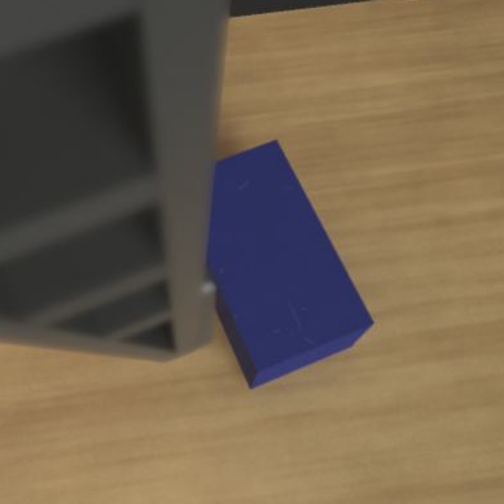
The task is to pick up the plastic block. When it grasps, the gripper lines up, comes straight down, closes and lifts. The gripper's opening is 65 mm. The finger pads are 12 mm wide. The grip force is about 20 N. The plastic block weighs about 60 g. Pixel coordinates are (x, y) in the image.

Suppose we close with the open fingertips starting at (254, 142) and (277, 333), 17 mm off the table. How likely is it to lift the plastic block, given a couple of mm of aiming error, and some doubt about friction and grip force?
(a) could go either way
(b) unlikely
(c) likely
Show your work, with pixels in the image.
Way in: a finger hits the plastic block at (302, 327).
Answer: b
